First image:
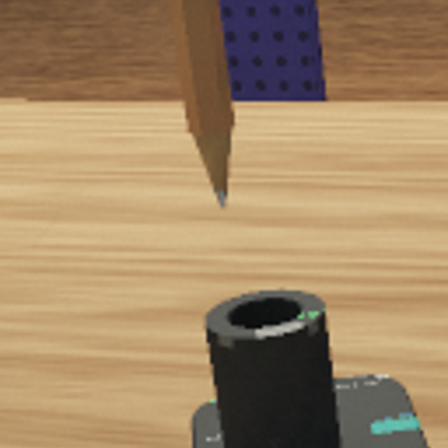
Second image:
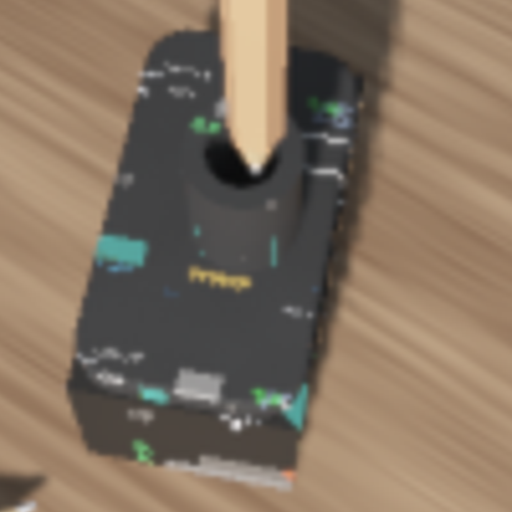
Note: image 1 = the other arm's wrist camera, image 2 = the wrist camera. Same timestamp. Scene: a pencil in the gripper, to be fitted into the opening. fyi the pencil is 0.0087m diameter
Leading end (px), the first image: (223, 208)
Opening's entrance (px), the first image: (264, 312)
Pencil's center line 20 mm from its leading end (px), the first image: (208, 102)
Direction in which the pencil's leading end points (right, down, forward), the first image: [0.10, 0.89, 0.45]
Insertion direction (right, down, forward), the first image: [0.11, 0.89, 0.45]
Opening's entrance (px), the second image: (242, 152)
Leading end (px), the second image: (256, 169)
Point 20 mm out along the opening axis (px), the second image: (241, 100)
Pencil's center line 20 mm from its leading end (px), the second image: (255, 115)
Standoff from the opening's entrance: 17.6 mm
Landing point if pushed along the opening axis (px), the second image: (256, 210)
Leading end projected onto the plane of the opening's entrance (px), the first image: (236, 295)
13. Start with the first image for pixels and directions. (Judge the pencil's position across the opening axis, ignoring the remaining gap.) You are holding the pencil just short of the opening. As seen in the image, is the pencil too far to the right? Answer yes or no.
No
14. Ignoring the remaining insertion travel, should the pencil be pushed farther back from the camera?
No.
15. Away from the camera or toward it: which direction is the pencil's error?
Away from the camera.
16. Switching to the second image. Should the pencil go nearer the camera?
No
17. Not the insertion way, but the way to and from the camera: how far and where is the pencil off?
11.6 mm too close to the camera
